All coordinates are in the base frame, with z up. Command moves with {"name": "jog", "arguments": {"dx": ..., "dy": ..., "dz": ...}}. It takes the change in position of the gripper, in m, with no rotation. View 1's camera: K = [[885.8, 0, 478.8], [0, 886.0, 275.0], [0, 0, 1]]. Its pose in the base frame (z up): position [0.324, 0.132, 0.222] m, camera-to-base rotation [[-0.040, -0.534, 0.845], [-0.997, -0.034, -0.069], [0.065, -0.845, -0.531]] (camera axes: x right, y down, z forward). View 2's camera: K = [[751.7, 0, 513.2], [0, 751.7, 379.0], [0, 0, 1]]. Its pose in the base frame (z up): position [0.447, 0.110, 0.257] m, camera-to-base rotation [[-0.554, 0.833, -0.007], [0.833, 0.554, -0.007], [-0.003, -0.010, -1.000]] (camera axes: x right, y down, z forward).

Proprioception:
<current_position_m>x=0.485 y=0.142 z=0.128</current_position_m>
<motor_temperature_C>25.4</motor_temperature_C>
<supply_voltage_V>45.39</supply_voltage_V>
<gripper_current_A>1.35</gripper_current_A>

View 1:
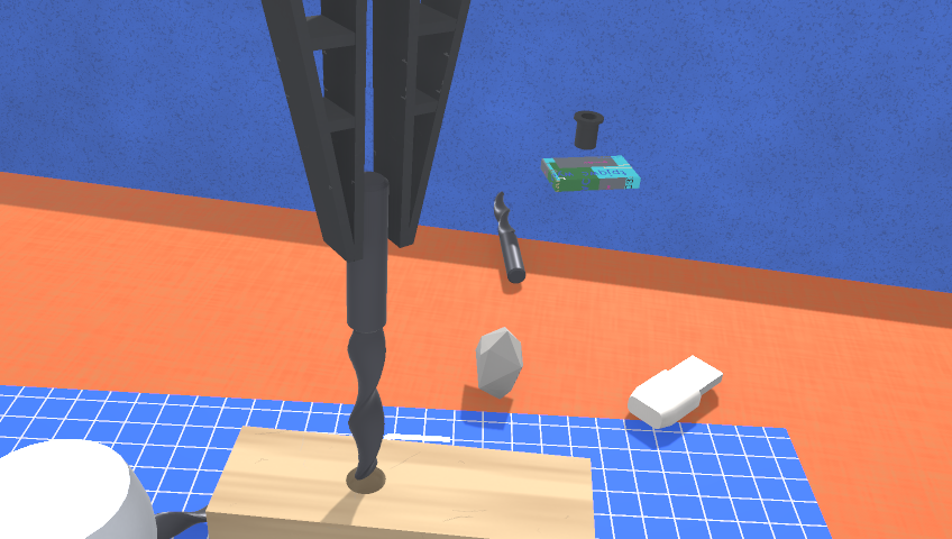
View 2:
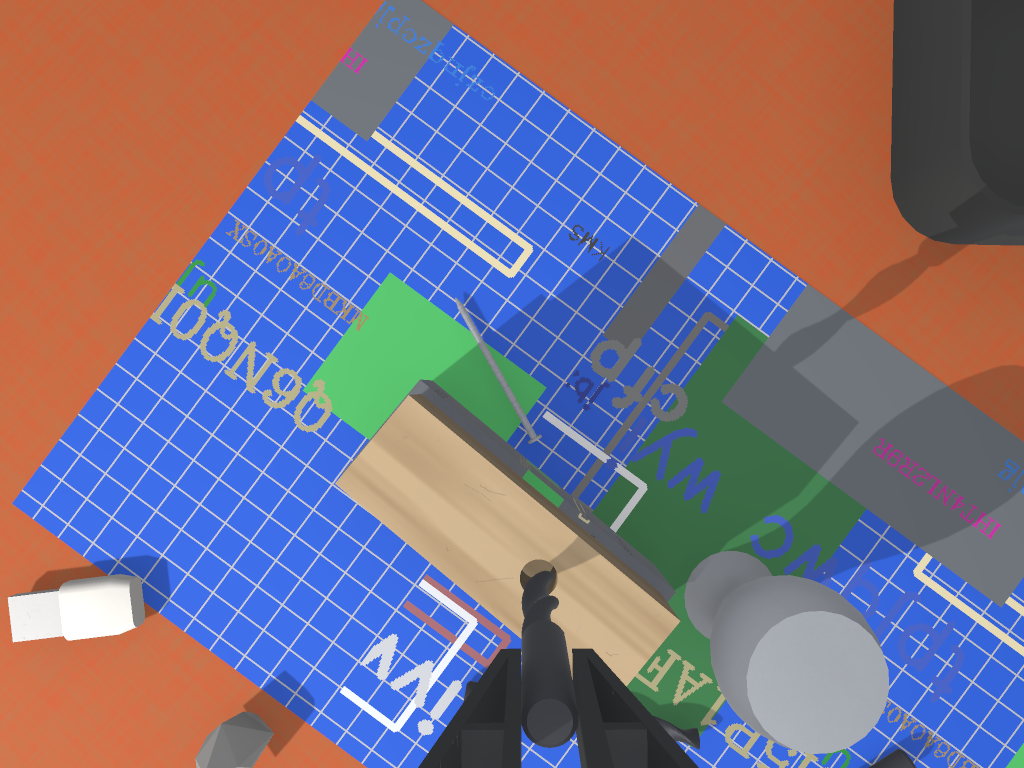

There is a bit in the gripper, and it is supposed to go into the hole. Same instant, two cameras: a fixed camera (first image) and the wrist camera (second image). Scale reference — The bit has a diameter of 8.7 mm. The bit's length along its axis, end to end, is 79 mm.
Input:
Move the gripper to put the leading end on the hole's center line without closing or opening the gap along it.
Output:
{"name": "jog", "arguments": {"dx": 0.000, "dy": 0.000, "dz": 0.000}}
